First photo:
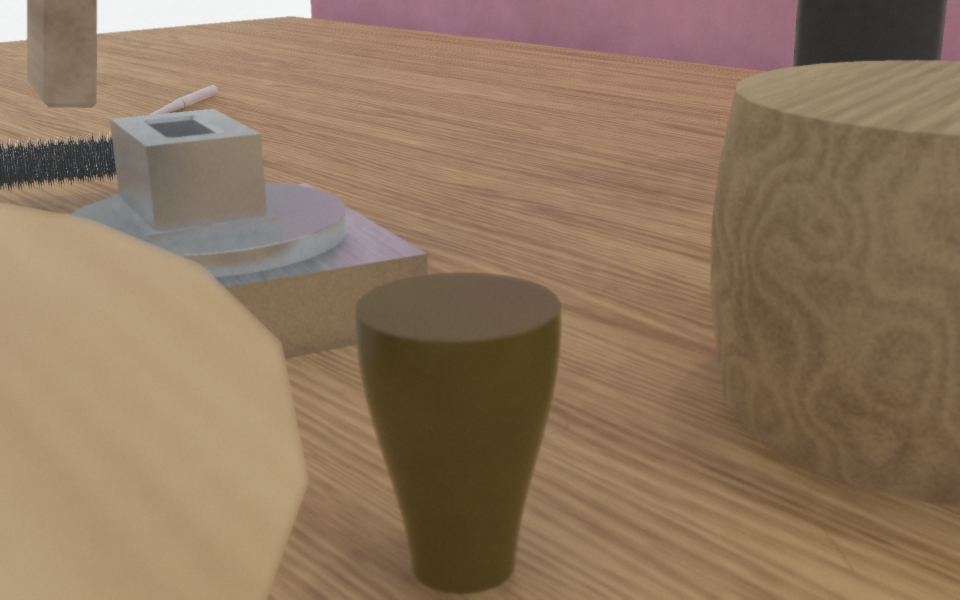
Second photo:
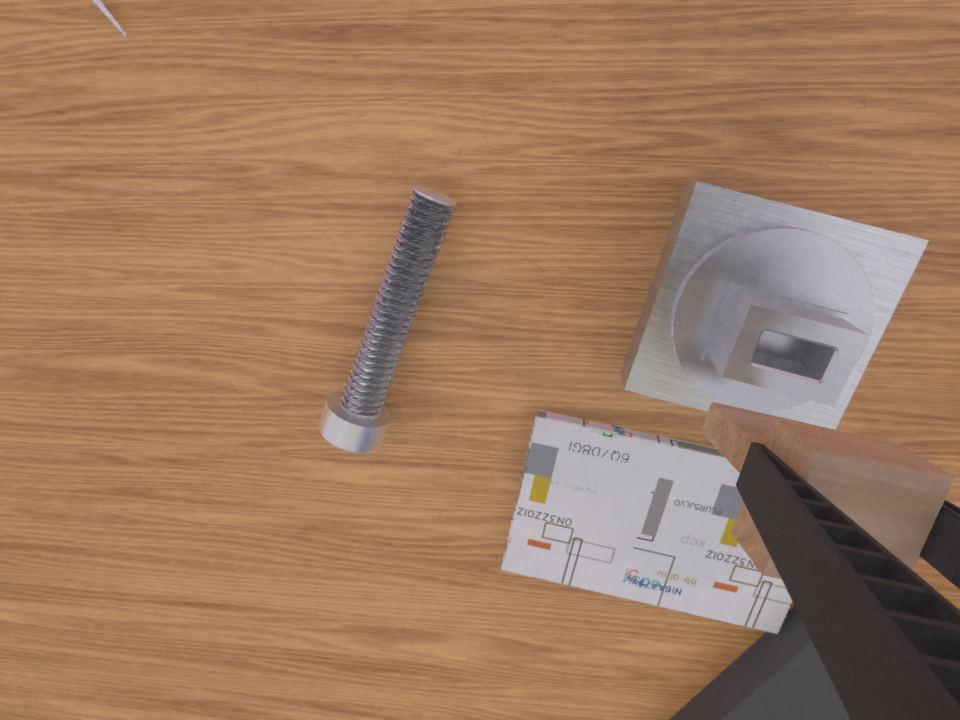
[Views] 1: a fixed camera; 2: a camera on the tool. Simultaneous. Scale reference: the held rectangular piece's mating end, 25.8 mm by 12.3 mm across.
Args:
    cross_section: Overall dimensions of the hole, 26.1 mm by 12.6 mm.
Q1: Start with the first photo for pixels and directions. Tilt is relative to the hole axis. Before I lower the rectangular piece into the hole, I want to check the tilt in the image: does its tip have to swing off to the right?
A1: Yes

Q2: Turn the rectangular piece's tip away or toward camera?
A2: toward

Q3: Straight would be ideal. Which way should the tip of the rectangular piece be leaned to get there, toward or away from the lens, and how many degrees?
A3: Toward the lens, 4.2°

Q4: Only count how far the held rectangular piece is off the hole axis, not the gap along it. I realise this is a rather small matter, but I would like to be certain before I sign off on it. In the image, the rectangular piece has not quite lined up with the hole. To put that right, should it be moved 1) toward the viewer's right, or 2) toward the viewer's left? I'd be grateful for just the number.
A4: 1

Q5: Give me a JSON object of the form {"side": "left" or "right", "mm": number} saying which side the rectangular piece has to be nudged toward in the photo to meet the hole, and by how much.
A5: {"side": "right", "mm": 28.8}

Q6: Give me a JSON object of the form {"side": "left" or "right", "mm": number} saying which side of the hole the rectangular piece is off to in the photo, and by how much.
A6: {"side": "left", "mm": 28.8}
